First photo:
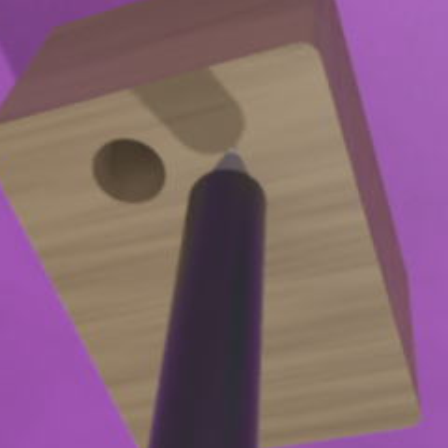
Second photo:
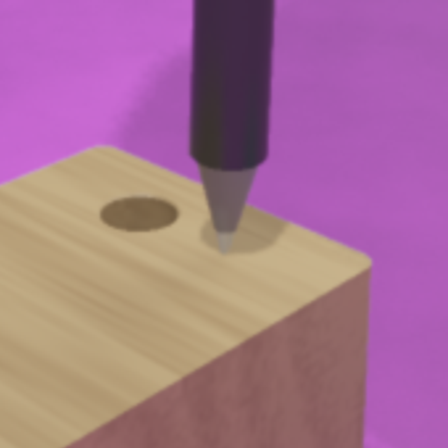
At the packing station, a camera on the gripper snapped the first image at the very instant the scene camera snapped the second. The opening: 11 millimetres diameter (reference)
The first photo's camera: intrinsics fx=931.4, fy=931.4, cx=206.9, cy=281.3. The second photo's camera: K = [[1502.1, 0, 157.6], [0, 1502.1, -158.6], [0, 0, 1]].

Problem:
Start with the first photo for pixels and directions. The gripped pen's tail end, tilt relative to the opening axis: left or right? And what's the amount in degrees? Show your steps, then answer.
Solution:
Leading end at [232, 150]
50 mm back along its center line: [209, 387]
If it were straight, that would be at [185, 384]
The difference has a component of 23.3 px right
At about 9.83 px/mm, that's 23.3 / 9.83 = 2.4 mm
Its tail end leans asin(2.4 / 50) = 3° that way, so its leading end points left
=> Right, 3 deg
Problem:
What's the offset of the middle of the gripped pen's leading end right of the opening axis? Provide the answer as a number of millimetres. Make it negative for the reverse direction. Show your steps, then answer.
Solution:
Leading end at [232, 150], opening at [128, 172]
Gap along the axis ≈ 0.2 mm
Pushed straight in, it lands at [232, 149]
Its miss has a component of 93.6 px right
Scale that way ≈ 6.82 px/mm
Offset = 93.6 / 6.82 = 13.7 mm
=> 13.7
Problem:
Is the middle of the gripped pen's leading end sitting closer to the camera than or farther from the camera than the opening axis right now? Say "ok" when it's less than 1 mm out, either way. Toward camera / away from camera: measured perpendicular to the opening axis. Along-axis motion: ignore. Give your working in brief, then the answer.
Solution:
The first photo: leading end at [232, 150], opening at [128, 172]
The second photo: leading end at [224, 252], opening at [138, 212]
Let g be the gap along the axis, d the offset away from the first photo's camera, and s the offset to the right in the first photo
s ≈ 13.7 mm
In the first photo it looks -8.4 mm out along the axis: 0.53 g + 0.85 d - 0.08 s = -8.4
In the second photo it looks -5.1 mm out along the axis: 0.89 g - 0.09 d - 0.44 s = -5.1
Solving: g = 0.2 mm, d = -8.7 mm
=> Closer
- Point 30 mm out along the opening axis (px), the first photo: [83, 293]
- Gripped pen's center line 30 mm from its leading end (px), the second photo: [232, 41]
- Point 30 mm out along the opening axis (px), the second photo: [139, 7]
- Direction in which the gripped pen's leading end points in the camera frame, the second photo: [-0.02, 0.96, 0.27]
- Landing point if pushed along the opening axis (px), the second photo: [224, 253]
